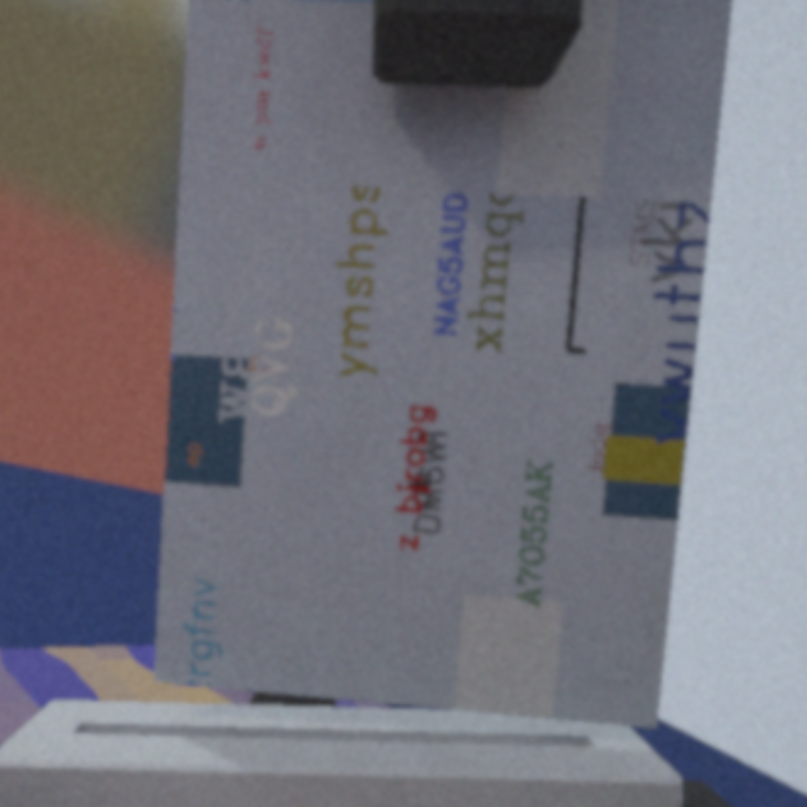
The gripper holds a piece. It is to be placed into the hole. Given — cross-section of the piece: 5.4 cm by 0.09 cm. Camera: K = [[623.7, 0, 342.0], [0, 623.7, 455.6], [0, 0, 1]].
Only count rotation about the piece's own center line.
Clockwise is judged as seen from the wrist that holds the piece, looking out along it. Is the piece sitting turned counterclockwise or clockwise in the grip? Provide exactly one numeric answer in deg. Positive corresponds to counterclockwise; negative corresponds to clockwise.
-3

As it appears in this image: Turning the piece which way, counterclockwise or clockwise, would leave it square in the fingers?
counterclockwise

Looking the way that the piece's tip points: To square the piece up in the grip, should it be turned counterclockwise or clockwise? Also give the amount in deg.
counterclockwise, 3 degrees
